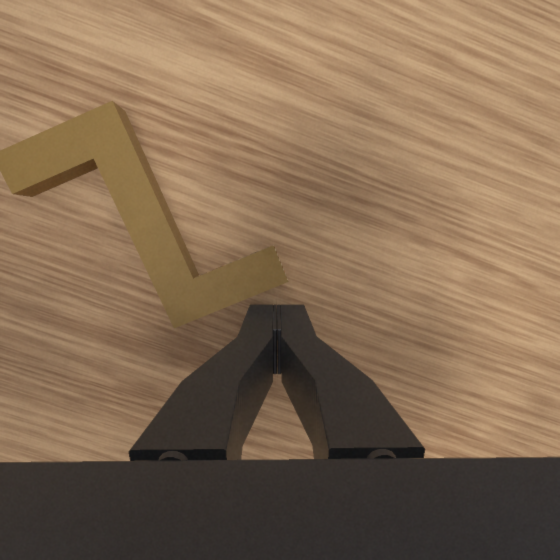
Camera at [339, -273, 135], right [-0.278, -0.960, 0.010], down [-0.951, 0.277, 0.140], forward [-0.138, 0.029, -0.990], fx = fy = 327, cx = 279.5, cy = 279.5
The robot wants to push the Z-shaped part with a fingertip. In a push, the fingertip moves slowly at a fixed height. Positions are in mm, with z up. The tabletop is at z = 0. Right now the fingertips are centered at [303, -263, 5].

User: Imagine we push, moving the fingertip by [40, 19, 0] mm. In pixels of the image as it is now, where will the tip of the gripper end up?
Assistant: [201, 242]

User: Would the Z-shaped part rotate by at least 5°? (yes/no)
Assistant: yes
